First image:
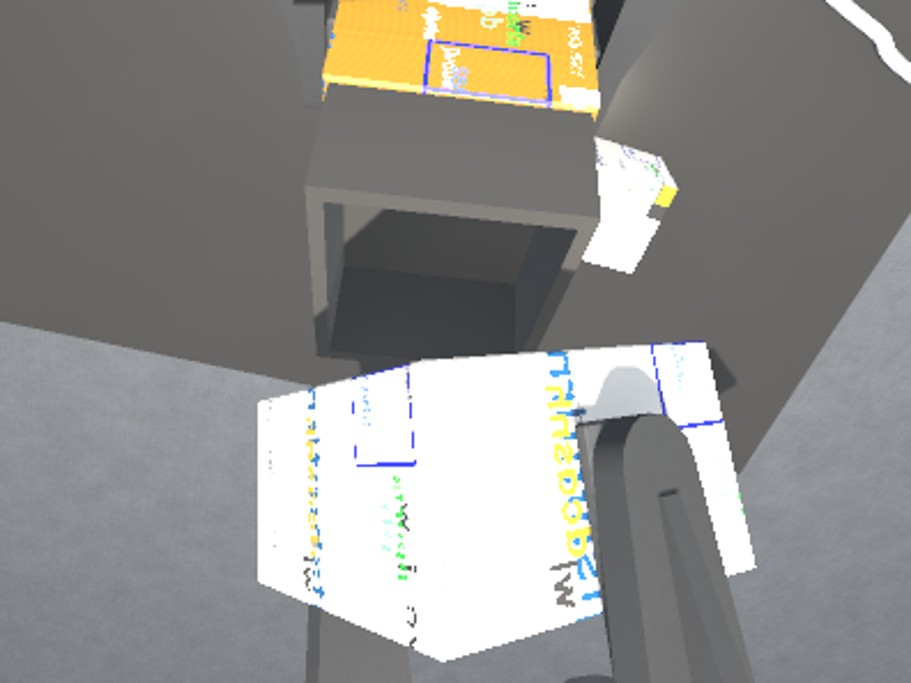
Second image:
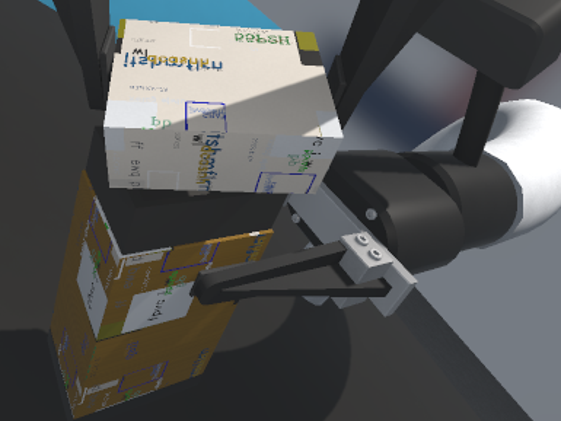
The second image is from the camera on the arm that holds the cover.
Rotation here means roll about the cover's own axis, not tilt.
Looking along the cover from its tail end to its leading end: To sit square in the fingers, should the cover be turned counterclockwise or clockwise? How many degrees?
6 deg clockwise
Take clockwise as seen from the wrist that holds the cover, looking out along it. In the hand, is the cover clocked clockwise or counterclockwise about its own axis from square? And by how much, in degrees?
6 deg counterclockwise
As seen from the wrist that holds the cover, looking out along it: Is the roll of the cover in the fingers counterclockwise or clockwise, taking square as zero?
counterclockwise
